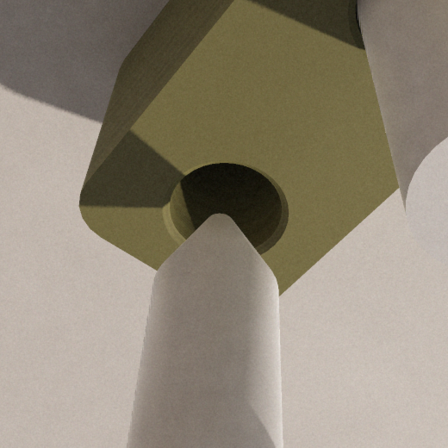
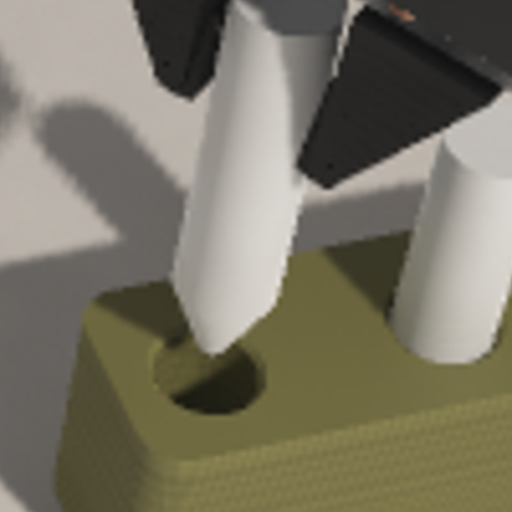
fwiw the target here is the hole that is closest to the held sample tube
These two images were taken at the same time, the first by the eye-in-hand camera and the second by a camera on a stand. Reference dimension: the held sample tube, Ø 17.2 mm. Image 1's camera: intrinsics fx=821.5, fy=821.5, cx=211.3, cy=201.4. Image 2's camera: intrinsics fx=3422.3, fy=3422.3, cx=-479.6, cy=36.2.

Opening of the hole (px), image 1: [225, 214]
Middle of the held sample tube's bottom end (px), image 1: [219, 224]
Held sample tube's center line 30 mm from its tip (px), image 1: [210, 373]
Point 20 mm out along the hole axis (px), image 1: [220, 300]
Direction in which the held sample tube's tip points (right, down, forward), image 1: [0.05, -0.58, 0.82]
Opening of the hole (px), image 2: [206, 369]
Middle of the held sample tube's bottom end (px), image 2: [211, 344]
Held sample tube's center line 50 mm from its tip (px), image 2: [259, 133]
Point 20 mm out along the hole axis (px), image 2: [225, 289]
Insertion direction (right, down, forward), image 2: [-0.01, 0.72, 0.70]
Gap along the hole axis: 4.6 mm
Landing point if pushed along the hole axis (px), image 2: [207, 362]
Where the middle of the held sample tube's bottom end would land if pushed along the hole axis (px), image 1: [221, 207]
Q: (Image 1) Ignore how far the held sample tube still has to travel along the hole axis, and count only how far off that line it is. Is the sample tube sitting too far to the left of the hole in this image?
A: Yes
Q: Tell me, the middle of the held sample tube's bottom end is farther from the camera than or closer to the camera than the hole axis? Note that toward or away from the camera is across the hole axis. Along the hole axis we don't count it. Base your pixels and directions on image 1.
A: Closer
